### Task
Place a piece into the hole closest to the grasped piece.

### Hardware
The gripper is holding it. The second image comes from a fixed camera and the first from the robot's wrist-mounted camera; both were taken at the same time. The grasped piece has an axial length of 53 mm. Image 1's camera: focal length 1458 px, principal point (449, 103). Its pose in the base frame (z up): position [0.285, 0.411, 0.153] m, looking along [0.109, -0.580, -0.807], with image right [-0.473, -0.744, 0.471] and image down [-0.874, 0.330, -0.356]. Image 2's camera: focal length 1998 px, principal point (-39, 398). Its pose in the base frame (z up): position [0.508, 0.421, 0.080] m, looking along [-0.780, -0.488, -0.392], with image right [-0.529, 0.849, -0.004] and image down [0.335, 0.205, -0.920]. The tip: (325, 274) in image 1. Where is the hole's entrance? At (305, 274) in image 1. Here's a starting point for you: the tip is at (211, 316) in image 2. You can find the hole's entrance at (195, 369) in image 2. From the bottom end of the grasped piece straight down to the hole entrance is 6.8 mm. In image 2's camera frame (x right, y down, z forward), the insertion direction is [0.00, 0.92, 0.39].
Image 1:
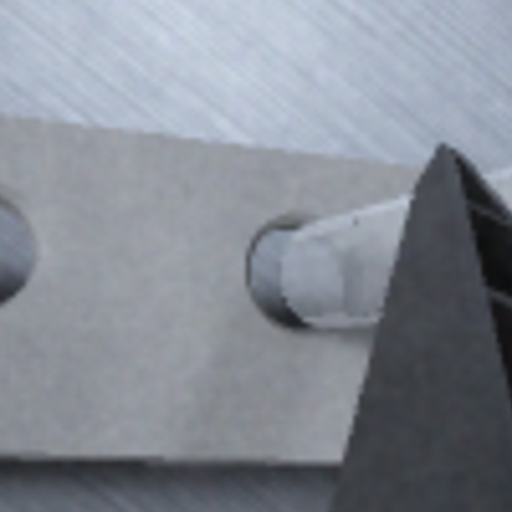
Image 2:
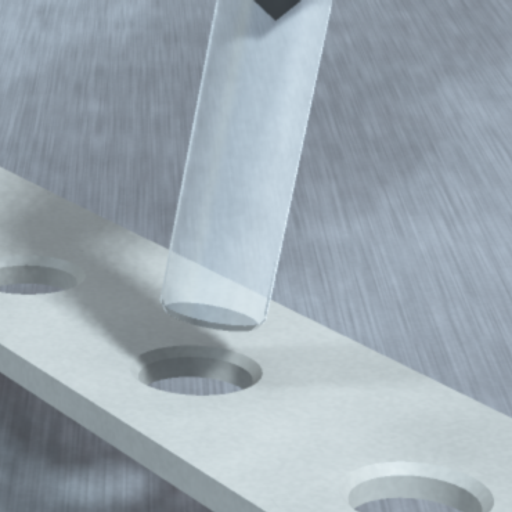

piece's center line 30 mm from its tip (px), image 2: (258, 79)
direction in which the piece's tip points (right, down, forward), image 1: [-0.48, 0.18, 0.86]
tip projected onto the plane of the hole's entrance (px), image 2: (209, 367)
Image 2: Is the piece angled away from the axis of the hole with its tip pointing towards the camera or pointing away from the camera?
towards
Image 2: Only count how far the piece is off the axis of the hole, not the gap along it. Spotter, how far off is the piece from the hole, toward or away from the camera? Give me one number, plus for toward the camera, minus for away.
-1.0 mm
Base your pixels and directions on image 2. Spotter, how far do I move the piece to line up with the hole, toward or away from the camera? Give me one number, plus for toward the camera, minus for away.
+1.0 mm
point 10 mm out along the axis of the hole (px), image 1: (337, 253)
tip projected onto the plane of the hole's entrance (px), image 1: (304, 288)
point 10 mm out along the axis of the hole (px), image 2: (199, 295)
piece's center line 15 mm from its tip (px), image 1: (378, 264)
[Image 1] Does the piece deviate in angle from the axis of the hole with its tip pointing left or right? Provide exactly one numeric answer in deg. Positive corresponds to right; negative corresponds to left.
-1
